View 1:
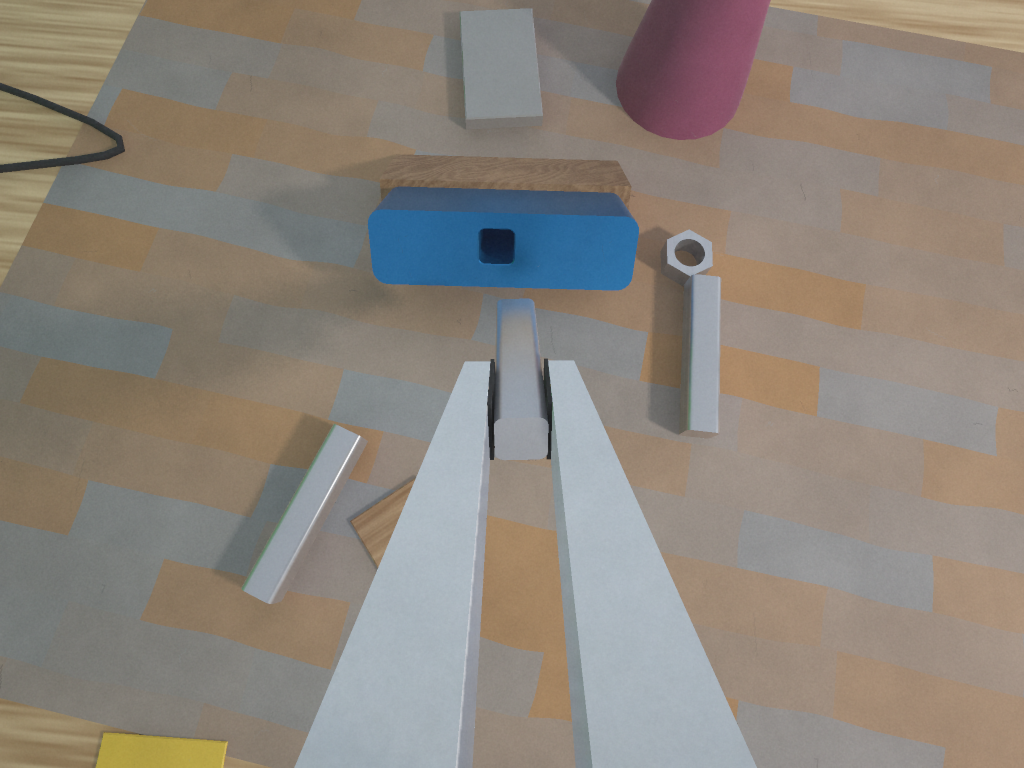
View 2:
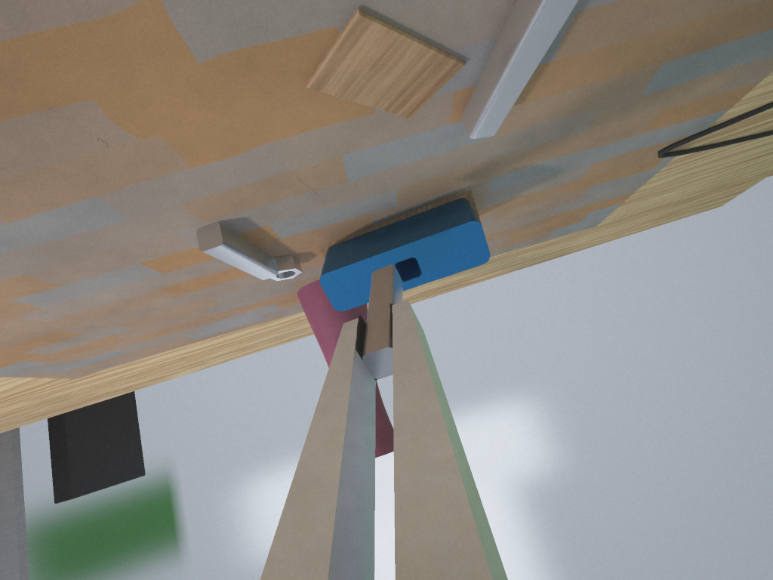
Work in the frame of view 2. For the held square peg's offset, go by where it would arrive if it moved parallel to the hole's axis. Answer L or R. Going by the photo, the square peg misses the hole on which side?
L

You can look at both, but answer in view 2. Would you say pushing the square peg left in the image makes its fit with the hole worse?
Yes

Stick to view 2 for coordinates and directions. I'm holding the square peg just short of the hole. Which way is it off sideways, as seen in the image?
Left.

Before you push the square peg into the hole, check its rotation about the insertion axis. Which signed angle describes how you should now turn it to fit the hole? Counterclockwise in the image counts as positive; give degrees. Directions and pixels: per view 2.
-3°

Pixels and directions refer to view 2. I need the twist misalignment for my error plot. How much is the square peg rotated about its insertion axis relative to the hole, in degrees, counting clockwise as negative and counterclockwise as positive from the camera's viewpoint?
3°

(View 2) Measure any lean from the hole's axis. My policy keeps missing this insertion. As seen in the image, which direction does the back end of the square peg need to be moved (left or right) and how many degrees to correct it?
Right, 2 degrees

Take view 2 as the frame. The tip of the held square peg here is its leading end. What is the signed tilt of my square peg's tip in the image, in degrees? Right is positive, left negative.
2°

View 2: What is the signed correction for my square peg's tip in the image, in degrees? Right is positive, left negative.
-2°

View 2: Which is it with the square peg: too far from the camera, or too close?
Too close to the camera, 11.6 mm.

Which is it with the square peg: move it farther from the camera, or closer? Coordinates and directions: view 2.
Move it farther from the camera, 11.6 mm.

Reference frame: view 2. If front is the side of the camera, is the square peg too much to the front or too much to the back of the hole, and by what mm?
Too much to the front, 11.6 mm.
